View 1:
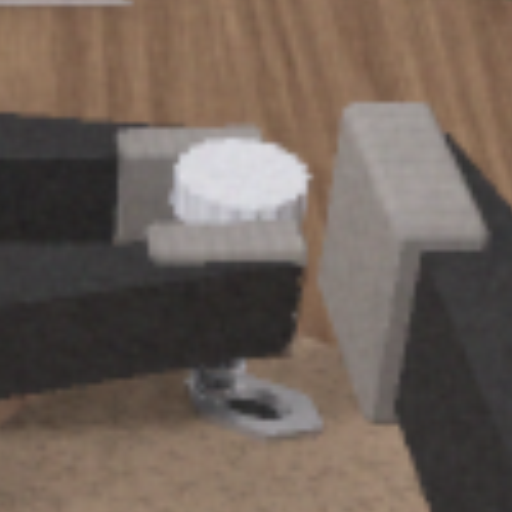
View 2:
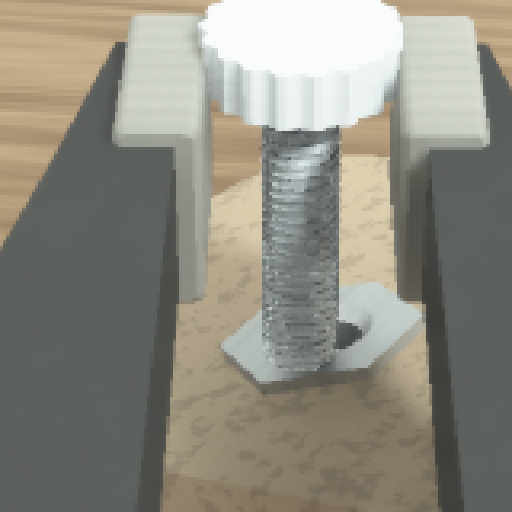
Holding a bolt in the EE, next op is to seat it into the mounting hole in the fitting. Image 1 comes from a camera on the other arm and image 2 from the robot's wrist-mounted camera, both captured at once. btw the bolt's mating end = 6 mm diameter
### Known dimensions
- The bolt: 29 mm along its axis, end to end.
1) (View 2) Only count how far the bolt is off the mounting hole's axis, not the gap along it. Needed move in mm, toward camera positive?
-4 mm
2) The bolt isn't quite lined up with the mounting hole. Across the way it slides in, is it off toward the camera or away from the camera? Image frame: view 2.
toward
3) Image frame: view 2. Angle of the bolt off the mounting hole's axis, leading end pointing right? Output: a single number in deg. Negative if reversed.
-11
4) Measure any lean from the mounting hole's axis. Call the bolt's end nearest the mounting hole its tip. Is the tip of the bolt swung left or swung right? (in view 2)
It's swung left.
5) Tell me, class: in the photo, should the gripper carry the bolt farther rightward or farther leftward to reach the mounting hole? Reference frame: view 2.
It should carry it farther rightward.
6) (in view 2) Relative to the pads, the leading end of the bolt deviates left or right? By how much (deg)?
0°
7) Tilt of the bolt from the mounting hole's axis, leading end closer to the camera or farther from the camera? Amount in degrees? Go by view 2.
Farther, 11°
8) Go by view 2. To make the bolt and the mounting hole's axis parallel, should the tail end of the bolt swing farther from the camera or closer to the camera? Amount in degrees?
Farther, 11°
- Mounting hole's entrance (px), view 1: [254, 402]
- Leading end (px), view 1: [216, 386]
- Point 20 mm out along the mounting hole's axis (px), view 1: [294, 242]
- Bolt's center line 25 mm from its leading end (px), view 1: [238, 203]
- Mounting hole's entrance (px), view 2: [321, 329]
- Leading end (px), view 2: [300, 349]
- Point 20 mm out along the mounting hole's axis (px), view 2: [268, 103]
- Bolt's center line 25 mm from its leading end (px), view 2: [301, 74]
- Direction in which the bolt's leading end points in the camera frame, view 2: [-0.01, 0.84, 0.54]
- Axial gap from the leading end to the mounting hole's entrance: 1 mm
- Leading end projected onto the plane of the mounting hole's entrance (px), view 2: [303, 359]
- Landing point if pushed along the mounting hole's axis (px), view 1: [214, 393]
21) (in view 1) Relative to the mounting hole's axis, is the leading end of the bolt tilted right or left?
Right
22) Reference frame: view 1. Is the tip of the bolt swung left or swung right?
It's swung right.
